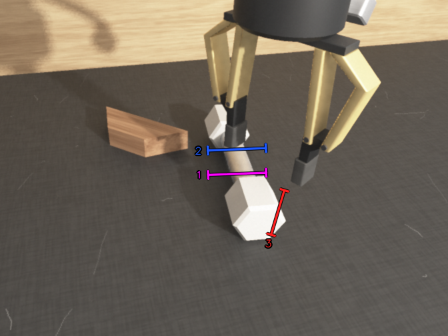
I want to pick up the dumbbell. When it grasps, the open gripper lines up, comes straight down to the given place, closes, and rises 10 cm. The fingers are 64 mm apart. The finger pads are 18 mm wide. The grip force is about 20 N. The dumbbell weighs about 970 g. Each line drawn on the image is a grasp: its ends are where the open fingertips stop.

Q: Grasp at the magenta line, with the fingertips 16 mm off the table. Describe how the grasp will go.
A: It's held firmly, and lifts cleanly.
